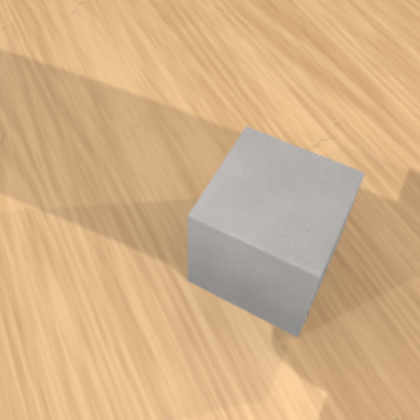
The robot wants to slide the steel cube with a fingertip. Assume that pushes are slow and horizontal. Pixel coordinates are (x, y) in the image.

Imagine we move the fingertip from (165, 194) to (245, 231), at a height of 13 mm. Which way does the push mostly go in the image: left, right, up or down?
right

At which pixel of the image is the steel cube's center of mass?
(271, 229)

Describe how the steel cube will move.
It slides along with almost no turn.
